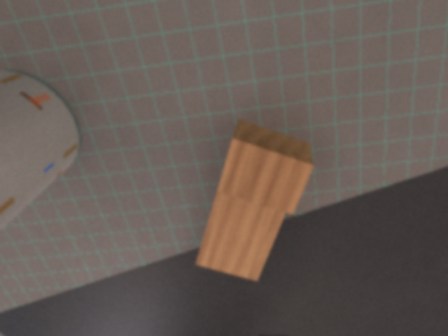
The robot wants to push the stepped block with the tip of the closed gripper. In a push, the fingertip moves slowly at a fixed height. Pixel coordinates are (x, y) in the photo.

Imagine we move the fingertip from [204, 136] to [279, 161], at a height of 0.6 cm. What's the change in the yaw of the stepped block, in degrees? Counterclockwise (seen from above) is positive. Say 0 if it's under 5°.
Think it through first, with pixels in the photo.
In the photo, it goes mostly right.
The center of mass is at [254, 196]. Projected to the push's height, it's at [254, 191].
The push's line passes above the center of mass.
Pushing right, above the center of mass, turns it clockwise.
Answer: -35
